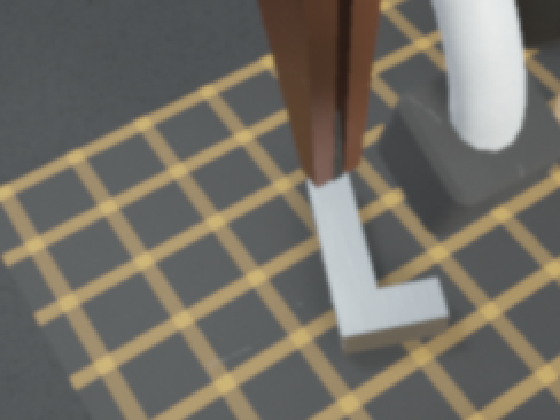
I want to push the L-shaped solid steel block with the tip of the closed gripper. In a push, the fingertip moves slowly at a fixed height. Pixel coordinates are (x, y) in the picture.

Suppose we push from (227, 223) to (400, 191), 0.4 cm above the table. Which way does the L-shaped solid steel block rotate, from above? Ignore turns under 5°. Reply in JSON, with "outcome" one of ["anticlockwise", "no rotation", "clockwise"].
{"outcome": "clockwise"}
